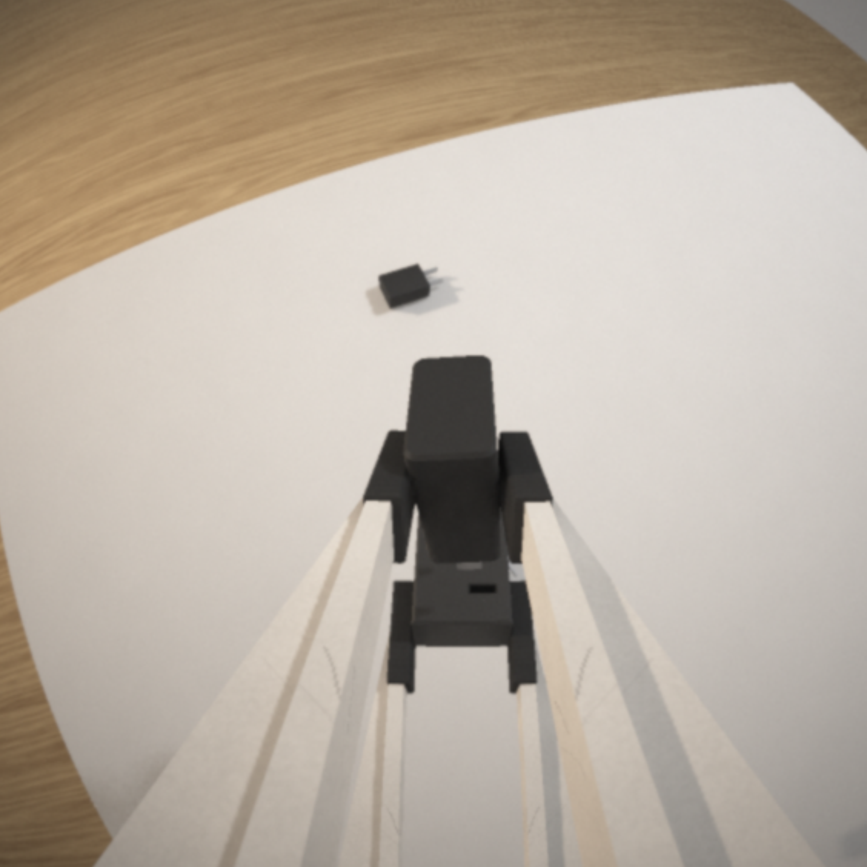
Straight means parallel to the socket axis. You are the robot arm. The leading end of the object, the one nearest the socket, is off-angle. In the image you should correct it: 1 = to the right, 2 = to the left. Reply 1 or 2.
2
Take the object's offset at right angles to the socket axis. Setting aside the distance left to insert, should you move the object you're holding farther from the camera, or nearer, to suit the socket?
Farther
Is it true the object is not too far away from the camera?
Yes
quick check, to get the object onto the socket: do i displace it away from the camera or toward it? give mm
away from the camera, 1.9 mm
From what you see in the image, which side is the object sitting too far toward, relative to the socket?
The left
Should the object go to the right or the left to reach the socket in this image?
The right
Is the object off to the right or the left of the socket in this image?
The left
